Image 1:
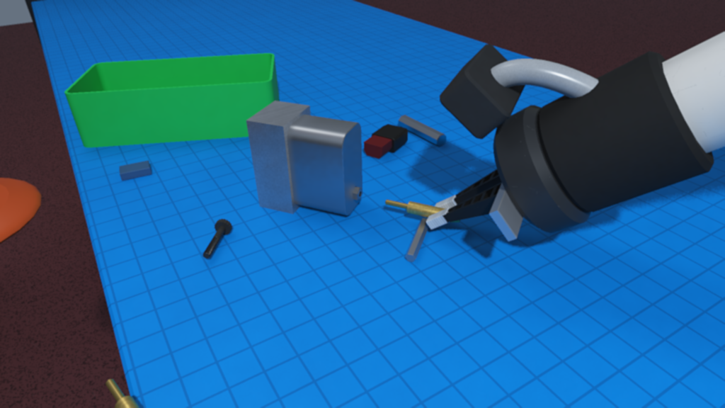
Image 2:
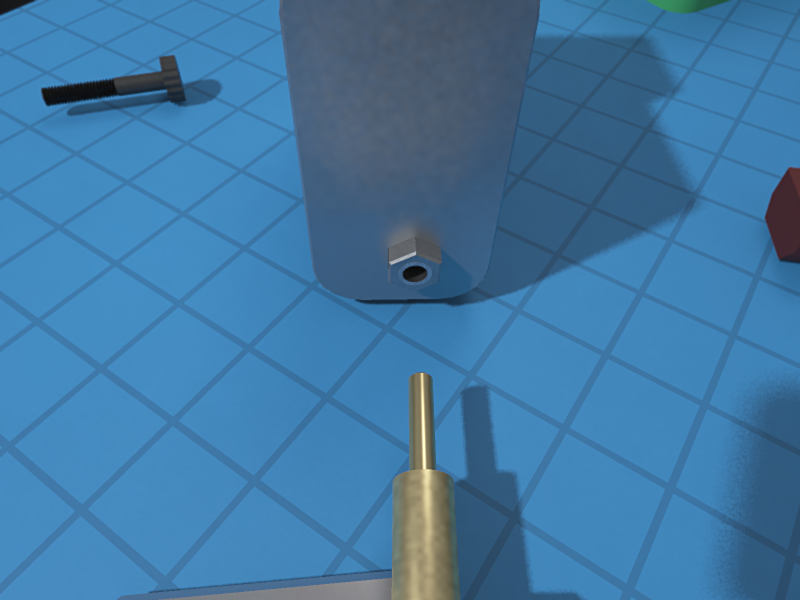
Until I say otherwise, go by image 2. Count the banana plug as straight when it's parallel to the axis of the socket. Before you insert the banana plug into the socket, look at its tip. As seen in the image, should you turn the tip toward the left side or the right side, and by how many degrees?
The left side, 2 degrees

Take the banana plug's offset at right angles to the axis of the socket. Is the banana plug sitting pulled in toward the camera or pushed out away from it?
Pushed out away from the camera, 2.3 mm.

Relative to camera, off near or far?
Far

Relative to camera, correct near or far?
Near
